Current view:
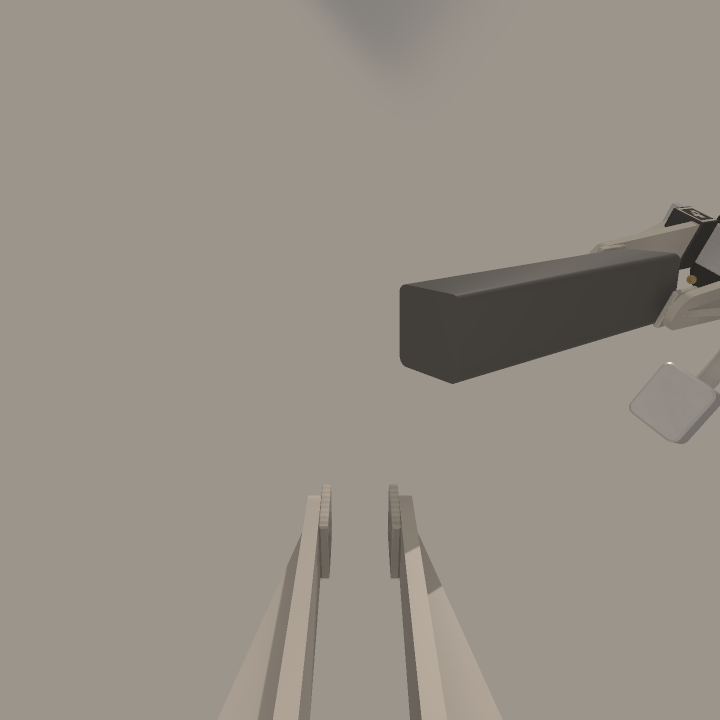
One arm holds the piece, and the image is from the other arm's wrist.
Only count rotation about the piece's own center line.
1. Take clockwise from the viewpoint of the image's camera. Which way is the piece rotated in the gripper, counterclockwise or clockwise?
Counterclockwise
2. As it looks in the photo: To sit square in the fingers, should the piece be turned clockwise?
Yes
